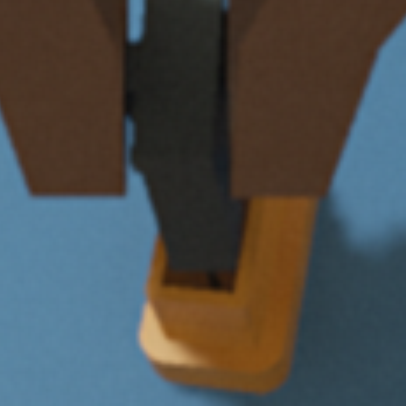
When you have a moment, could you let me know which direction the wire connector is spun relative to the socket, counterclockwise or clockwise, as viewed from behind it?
Counterclockwise
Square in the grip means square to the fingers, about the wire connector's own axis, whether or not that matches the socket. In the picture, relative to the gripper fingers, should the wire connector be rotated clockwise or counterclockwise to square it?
It should be rotated counterclockwise.
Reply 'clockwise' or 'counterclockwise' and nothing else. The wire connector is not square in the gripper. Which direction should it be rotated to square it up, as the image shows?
counterclockwise
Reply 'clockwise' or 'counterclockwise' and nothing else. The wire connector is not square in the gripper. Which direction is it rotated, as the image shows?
clockwise
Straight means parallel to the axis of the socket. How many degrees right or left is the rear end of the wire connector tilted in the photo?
2° right.
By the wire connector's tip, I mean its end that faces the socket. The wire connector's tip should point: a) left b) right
b
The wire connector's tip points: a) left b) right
a
